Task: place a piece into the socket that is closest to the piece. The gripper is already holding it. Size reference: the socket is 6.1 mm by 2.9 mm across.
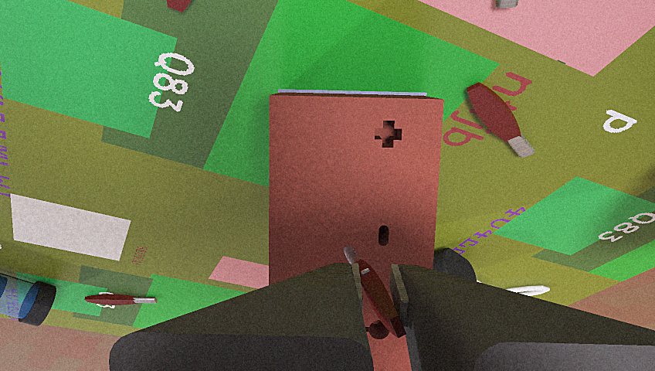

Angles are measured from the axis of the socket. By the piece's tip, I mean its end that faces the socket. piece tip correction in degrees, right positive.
10
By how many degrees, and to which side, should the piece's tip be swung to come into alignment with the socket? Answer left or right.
10 degrees, right
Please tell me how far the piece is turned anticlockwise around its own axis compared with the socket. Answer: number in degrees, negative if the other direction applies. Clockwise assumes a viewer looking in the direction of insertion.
25
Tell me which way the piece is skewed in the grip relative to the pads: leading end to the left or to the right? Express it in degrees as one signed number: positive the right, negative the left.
-10
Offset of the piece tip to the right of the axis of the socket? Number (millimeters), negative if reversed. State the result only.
-9.9
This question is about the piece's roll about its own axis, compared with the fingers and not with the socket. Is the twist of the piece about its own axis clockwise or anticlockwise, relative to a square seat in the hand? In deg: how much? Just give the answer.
25 degrees anticlockwise
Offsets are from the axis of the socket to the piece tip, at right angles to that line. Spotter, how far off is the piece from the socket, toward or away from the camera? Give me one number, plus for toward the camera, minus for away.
-0.6 mm
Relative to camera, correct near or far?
Near
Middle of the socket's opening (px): x=383, y=235
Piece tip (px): x=350, y=255
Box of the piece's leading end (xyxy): [343, 245, 357, 265]
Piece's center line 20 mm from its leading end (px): x=368, y=282
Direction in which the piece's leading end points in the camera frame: [-0.16, -0.18, 0.97]
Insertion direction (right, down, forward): [0.01, -0.20, 0.98]
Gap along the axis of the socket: 9.1 mm
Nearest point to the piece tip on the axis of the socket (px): x=386, y=245
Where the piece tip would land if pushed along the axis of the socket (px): x=349, y=244
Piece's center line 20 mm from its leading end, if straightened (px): x=353, y=283
